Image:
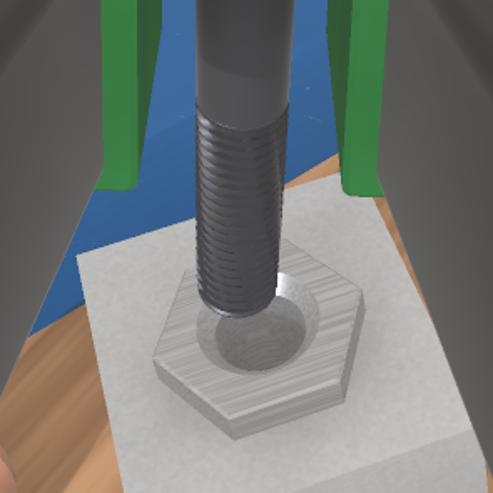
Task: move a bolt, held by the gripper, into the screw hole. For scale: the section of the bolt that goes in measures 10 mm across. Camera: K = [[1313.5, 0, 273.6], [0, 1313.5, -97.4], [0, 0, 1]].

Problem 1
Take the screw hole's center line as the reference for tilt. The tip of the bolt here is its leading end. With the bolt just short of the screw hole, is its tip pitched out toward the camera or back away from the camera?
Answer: Back away from the camera

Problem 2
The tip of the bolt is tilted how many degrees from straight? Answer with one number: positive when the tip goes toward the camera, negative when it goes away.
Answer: -7.8°

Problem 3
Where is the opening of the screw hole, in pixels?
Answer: (257,321)

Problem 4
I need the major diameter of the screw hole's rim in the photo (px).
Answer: 93 px

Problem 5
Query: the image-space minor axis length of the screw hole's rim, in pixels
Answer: 75 px

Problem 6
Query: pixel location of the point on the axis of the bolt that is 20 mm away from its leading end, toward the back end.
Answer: (240,179)

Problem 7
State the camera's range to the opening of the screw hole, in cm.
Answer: 17.0 cm

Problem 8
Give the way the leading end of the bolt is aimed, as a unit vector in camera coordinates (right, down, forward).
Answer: [-0.03, 0.77, 0.64]

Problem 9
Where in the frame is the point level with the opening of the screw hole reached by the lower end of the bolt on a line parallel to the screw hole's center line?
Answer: (246,322)

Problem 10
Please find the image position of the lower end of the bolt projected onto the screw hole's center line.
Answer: (248,282)
